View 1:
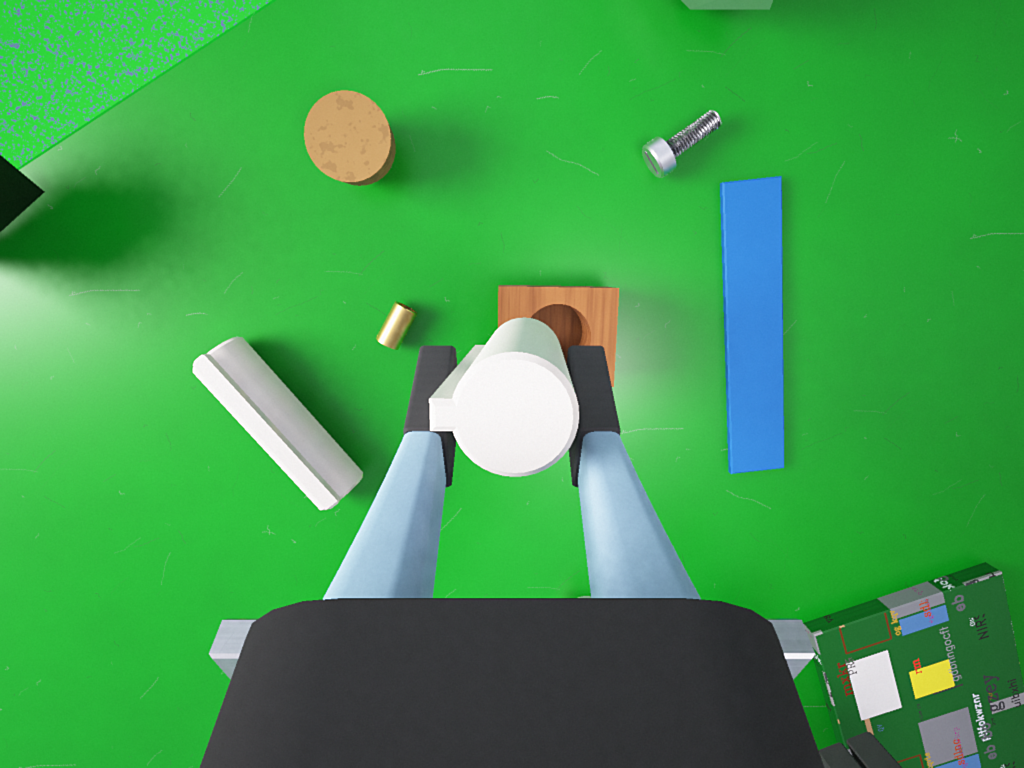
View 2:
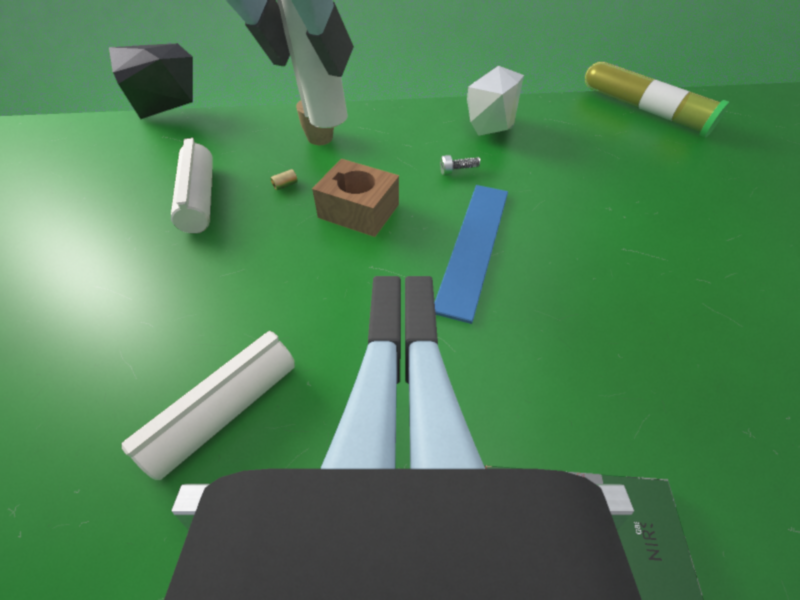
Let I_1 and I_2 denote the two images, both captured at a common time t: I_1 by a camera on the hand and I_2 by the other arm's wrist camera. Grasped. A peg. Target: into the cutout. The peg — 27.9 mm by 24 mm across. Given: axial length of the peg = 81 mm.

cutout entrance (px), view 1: (557, 337)
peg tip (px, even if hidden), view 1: (524, 354)
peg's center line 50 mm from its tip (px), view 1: (519, 384)
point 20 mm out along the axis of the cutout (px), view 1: (563, 344)
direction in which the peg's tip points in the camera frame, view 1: [0.04, -0.20, 0.98]
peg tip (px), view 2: (329, 119)
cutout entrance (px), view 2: (356, 181)
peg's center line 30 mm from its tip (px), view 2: (319, 69)
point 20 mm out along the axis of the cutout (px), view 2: (353, 156)
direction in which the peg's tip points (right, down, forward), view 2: [0.06, 0.64, 0.77]
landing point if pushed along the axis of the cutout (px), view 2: (336, 176)
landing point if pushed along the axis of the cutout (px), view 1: (518, 338)
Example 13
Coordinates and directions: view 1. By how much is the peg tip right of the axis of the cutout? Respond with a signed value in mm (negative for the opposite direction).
-15.7
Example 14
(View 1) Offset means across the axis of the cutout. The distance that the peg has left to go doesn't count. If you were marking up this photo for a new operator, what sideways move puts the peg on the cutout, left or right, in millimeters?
Right, 15.7 mm
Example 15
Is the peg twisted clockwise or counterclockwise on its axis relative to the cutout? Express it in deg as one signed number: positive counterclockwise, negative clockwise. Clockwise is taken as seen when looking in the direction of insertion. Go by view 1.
+1
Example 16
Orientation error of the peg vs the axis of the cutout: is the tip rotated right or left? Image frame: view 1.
right
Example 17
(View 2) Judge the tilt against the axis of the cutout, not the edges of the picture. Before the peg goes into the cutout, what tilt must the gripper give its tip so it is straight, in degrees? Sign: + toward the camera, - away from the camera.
-2°
